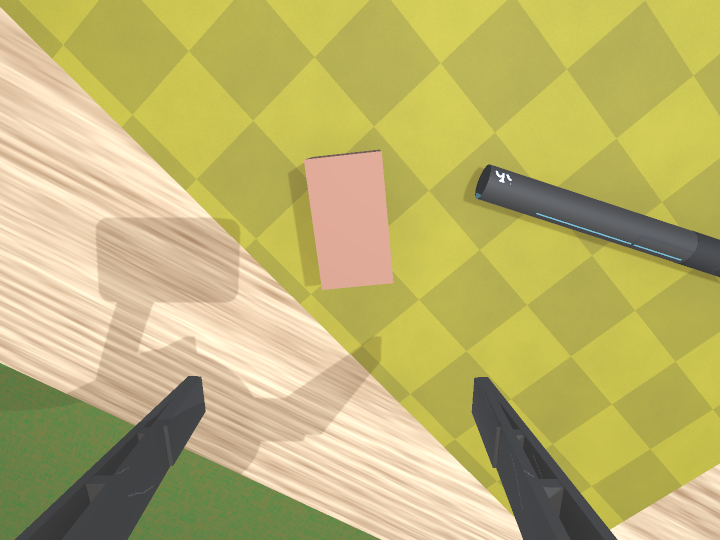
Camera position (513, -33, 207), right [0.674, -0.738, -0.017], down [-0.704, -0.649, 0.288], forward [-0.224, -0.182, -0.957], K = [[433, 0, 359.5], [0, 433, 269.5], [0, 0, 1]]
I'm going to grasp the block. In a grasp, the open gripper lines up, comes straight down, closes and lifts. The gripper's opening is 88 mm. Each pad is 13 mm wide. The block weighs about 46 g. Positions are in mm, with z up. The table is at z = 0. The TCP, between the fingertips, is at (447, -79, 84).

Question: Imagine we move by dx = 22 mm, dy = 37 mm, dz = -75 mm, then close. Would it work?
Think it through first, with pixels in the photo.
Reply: Open fingertips: (226, 226) and (415, 225)
Their height above the table: 9 mm
Way in: clear.
The fingers overlap it by 21 mm from their tips.
Width at the pads: 31 mm
Once gripped, the pads press on it head-on.
Weight: about 46 g
Center of mass: (351, 217), 5 mm horizontally from the middle of where it's gripped
The pads can hold that.
Answer: Yes

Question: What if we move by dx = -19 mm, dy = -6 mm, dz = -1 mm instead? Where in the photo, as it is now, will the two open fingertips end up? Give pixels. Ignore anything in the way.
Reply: (185, 438) and (442, 440)

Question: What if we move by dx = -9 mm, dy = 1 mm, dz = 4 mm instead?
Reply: (180, 416) and (452, 417)

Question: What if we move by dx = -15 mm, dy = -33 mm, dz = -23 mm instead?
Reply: (269, 434) and (489, 435)

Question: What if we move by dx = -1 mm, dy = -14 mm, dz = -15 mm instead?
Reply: (248, 395) and (488, 396)
